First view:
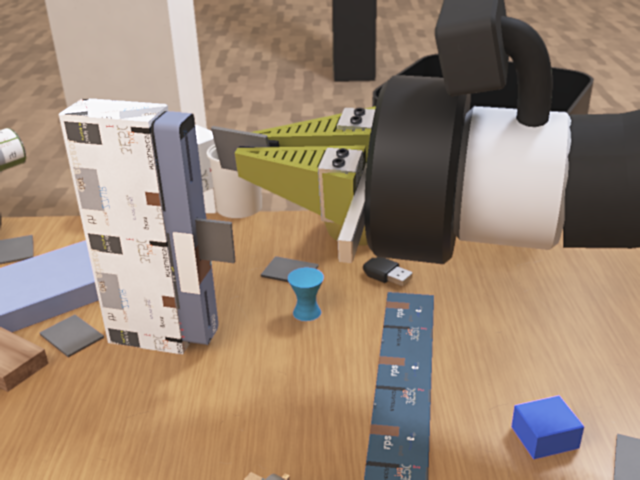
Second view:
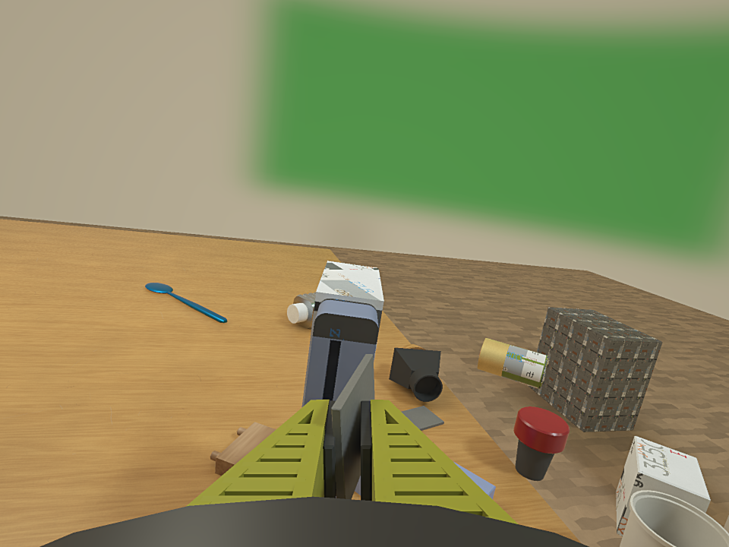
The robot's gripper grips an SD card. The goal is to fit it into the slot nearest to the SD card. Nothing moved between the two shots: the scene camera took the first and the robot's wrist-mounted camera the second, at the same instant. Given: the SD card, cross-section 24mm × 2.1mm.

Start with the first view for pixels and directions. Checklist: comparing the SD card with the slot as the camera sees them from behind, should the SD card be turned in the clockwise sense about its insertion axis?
Yes
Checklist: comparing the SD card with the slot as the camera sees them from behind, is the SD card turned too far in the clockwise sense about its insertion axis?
No
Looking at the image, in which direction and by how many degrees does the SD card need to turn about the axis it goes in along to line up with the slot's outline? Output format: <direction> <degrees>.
clockwise 11
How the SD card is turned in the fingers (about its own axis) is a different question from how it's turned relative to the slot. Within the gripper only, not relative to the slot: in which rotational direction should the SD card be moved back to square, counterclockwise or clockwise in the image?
Clockwise
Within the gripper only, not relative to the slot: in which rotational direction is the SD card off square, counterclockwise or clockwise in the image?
Counterclockwise
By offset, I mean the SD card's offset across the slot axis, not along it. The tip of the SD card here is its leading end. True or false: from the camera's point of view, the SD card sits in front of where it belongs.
False
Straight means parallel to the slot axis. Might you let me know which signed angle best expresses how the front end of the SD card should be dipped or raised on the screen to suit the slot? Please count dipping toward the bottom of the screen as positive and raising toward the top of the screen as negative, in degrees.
+5°
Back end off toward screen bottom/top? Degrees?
Toward screen bottom, 5°
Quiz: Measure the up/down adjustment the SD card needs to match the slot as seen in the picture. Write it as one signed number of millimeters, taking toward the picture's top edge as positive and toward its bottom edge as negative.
-7 mm
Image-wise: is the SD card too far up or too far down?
Too far up
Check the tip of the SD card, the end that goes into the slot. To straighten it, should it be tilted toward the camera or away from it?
Toward the camera
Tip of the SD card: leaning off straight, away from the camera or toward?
Away
